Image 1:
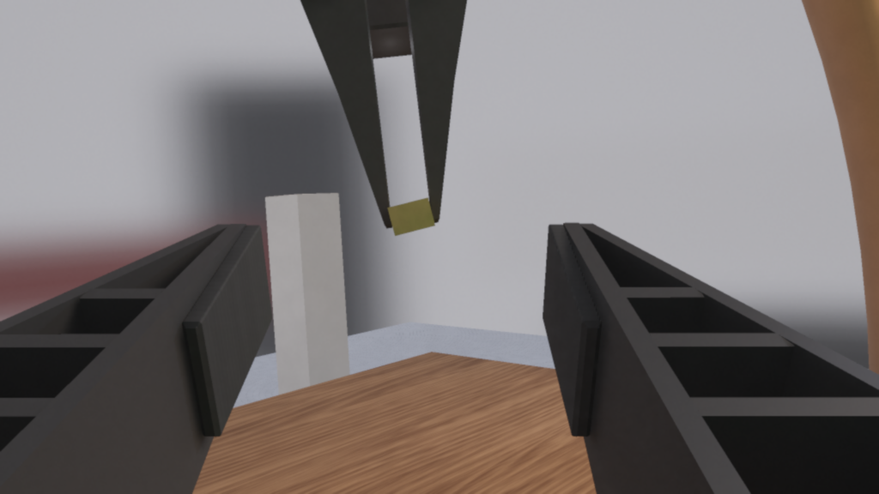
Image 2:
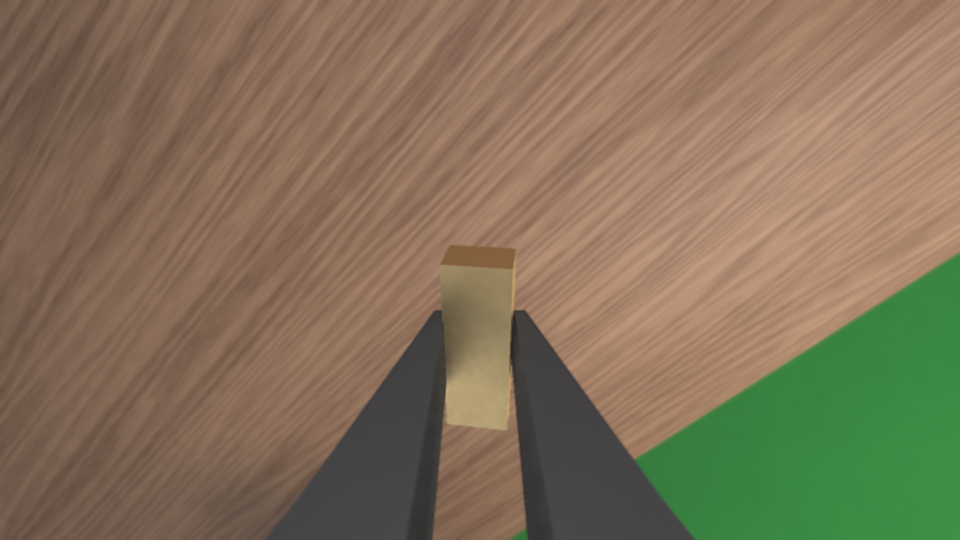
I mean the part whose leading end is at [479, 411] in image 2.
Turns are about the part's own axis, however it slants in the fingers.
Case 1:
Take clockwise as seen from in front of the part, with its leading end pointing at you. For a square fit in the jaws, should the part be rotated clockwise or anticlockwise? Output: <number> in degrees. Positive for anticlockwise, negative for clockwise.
-8

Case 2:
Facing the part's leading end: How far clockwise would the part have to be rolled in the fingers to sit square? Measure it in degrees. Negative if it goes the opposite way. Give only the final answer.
8

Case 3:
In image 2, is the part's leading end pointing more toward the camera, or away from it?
Away
